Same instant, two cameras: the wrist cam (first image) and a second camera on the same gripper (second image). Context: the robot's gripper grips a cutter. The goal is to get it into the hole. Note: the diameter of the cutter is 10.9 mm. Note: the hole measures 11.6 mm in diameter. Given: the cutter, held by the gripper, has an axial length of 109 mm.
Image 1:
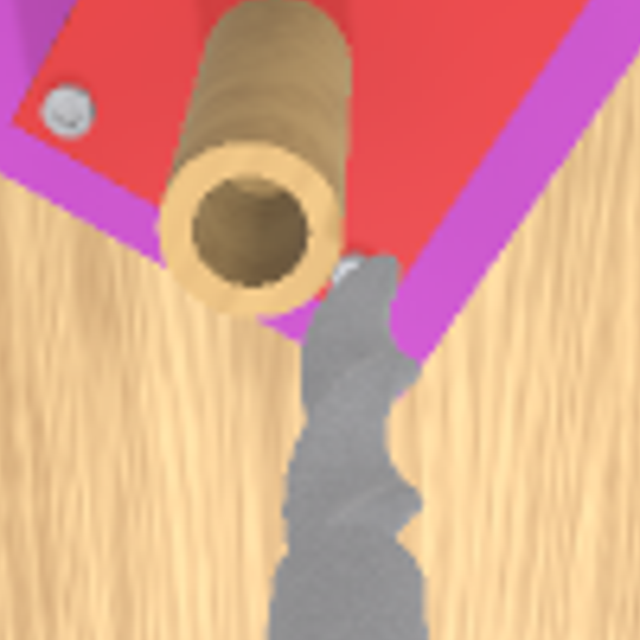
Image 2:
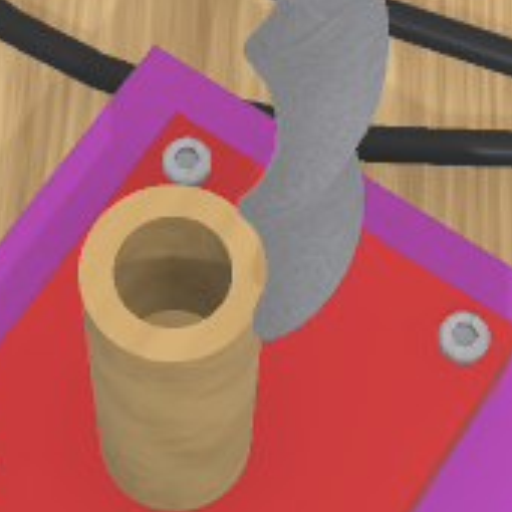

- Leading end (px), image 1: (363, 301)
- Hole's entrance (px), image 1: (250, 232)
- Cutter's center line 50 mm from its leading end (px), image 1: (352, 525)
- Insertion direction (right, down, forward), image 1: [0.00, -0.50, 0.87]
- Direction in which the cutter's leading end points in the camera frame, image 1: [0.01, -0.45, 0.89]
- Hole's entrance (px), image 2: (172, 271)
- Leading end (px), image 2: (291, 293)
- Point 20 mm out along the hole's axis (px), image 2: (171, 191)
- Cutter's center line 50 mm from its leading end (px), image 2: (317, 23)
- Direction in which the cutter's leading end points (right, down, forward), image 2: [-0.01, 0.47, 0.88]
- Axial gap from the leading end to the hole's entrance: 0.72 cm
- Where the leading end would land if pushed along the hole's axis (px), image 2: (287, 319)
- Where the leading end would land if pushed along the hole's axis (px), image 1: (364, 273)
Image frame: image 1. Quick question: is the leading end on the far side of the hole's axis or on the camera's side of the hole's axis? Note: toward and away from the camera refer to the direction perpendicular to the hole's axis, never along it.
Far side
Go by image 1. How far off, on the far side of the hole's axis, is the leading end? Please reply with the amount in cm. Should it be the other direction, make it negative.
0.31
